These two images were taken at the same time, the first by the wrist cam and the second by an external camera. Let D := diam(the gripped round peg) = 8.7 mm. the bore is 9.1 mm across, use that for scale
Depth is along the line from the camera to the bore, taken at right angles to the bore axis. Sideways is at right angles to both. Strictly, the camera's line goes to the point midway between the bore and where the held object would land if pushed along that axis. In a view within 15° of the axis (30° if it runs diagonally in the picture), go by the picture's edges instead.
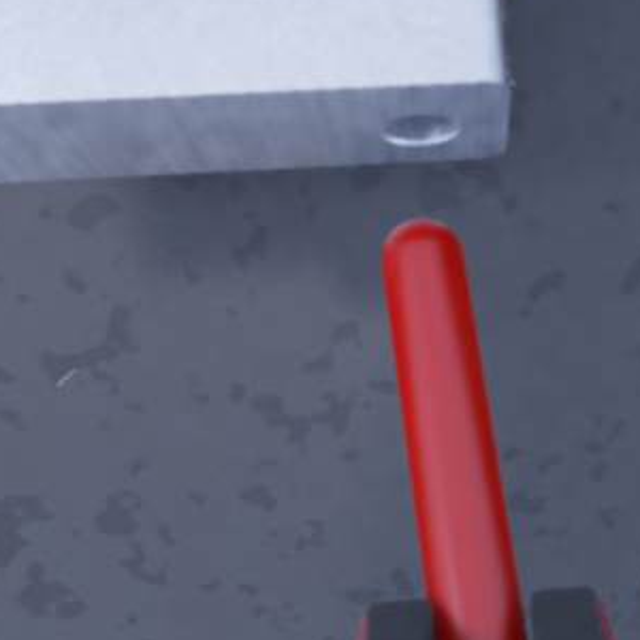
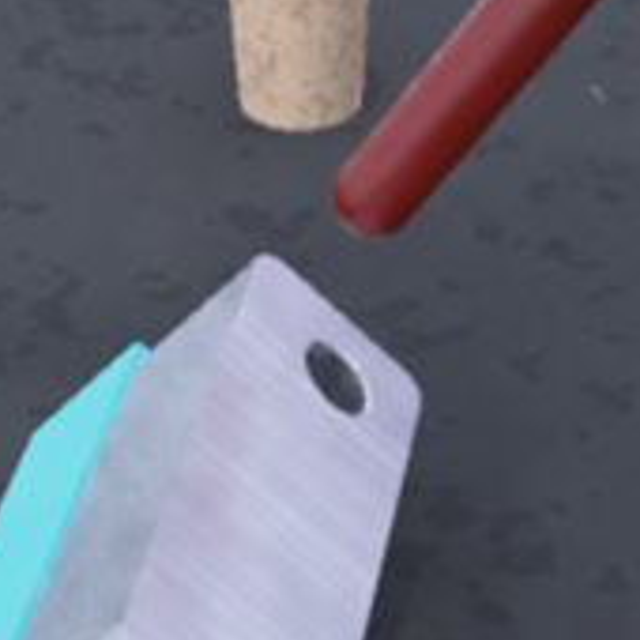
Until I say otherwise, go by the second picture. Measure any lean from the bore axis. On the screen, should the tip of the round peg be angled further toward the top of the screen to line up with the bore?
Yes
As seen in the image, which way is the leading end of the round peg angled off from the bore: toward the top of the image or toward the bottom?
bottom
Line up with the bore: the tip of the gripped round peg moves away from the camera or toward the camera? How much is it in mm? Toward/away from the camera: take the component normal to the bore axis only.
Away, 4 mm
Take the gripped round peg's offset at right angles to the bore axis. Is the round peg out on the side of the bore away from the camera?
No
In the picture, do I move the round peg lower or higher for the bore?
Move it lower in the picture.
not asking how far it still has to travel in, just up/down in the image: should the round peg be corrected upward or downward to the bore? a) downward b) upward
a
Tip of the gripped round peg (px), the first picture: [417, 223]
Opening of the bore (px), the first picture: [419, 130]
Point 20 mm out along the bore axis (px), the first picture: [427, 292]
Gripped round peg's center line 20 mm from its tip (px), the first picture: [444, 403]
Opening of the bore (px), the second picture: [338, 378]
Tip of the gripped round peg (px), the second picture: [350, 225]
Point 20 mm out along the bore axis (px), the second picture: [465, 274]
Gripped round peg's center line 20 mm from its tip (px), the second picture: [469, 83]
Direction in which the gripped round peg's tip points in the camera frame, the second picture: [-0.59, 0.61, 0.54]
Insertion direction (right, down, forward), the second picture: [-0.67, 0.47, 0.57]
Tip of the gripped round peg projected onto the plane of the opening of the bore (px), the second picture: [254, 308]
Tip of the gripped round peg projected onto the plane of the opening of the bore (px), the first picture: [411, 90]
